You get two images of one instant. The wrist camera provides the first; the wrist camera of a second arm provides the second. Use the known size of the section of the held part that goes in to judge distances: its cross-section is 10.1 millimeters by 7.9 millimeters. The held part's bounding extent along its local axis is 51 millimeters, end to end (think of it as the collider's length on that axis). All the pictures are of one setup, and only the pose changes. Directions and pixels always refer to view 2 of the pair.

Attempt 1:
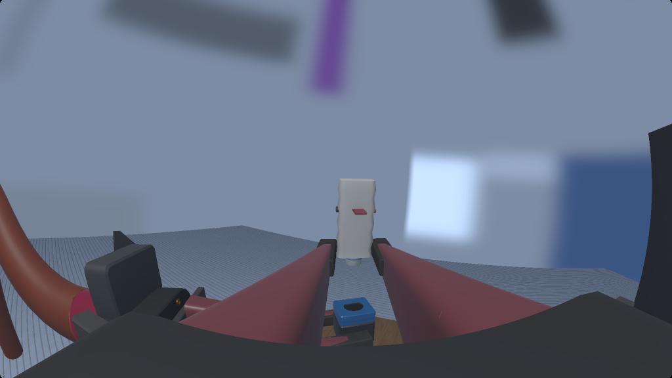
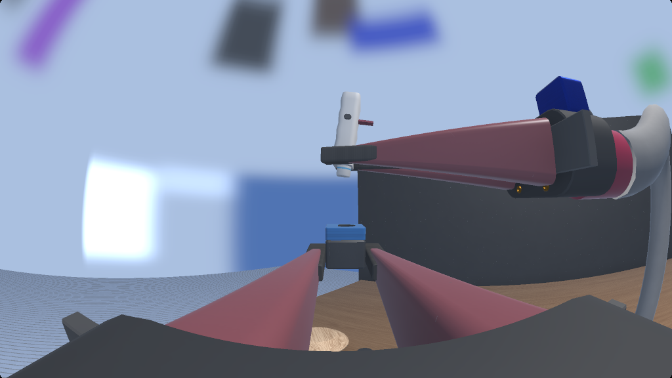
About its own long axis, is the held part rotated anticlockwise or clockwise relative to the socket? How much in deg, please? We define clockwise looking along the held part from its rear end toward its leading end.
7° clockwise
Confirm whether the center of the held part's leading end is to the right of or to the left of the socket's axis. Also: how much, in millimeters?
2.0 mm left
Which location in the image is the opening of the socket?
[344, 225]

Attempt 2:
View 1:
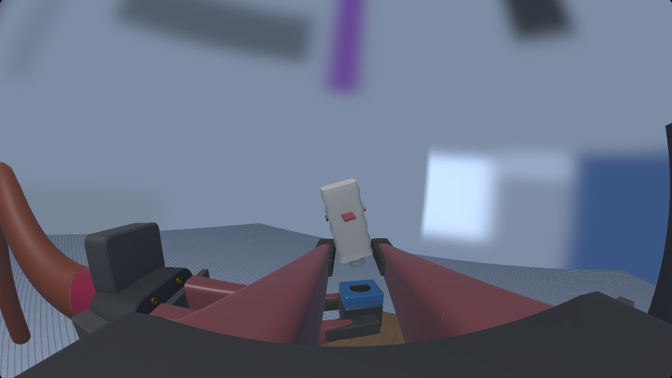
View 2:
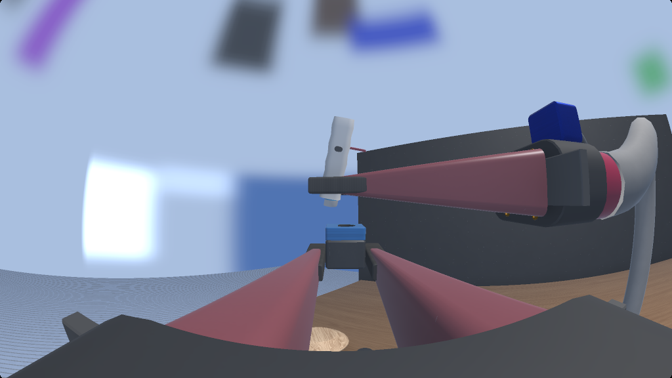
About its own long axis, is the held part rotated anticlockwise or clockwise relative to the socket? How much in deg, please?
1° clockwise
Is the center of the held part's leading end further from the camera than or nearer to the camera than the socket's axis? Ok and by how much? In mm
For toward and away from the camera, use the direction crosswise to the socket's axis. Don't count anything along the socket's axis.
0.3 mm further
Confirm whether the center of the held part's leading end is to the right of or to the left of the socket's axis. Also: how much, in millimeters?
9.6 mm left
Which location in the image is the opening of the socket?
[344, 225]

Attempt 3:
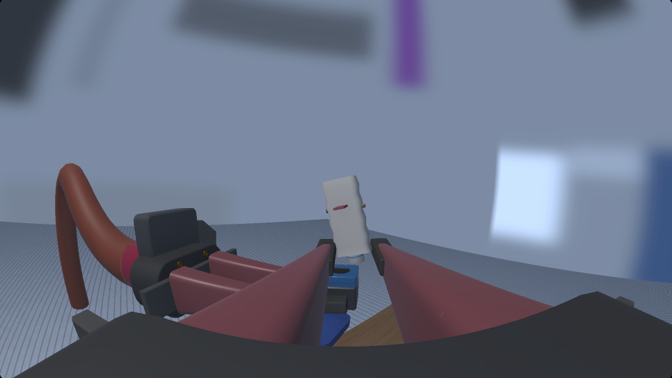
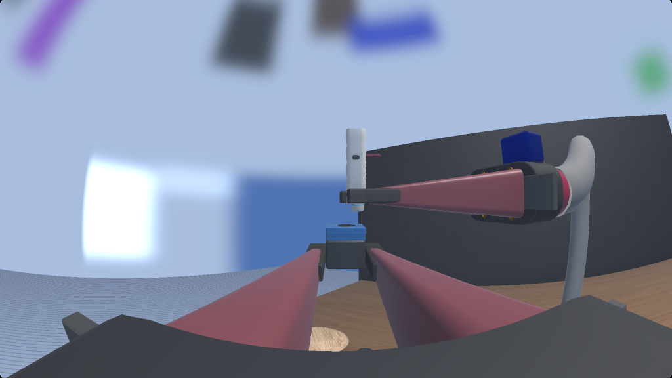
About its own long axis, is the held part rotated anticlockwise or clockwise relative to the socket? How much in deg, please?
6° clockwise
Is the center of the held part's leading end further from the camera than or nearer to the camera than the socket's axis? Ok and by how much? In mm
11.2 mm further
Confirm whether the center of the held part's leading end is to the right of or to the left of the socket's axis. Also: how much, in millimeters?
6.8 mm right
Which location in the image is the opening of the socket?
[344, 225]

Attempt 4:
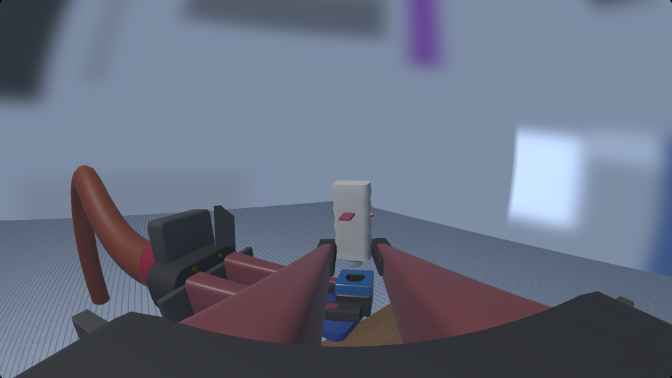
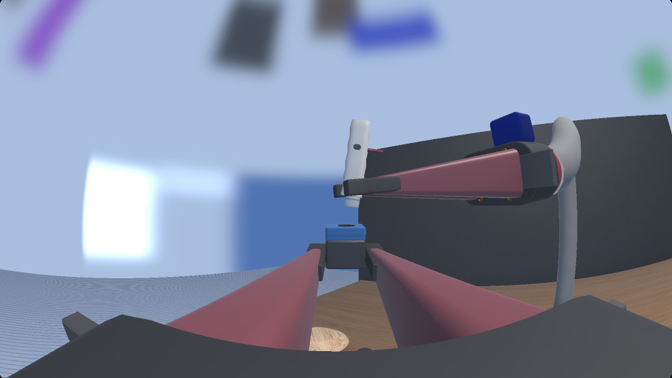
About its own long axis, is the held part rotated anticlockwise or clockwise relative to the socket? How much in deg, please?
7° clockwise
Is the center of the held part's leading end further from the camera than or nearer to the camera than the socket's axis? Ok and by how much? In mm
0.0 mm
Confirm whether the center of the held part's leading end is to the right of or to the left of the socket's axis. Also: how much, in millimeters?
3.1 mm right
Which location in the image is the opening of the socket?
[344, 225]
